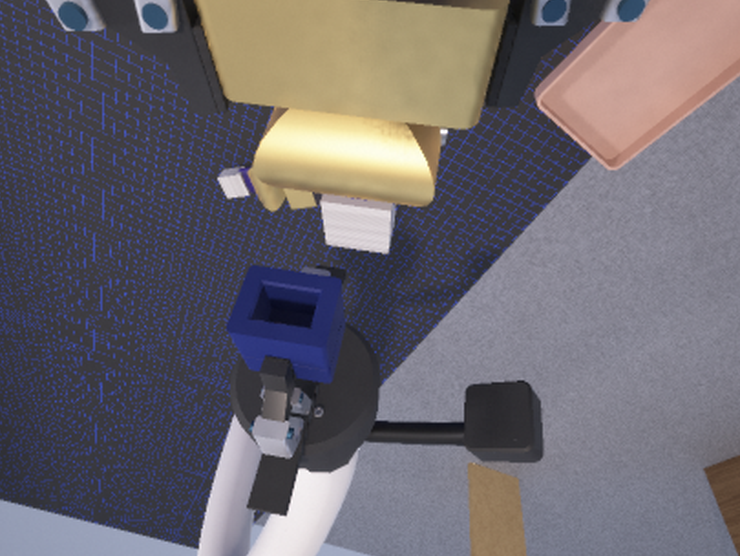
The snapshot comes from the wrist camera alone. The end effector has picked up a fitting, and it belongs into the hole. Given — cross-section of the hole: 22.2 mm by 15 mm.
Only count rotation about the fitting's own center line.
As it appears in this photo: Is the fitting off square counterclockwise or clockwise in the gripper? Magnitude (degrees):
Clockwise, 12.5 degrees
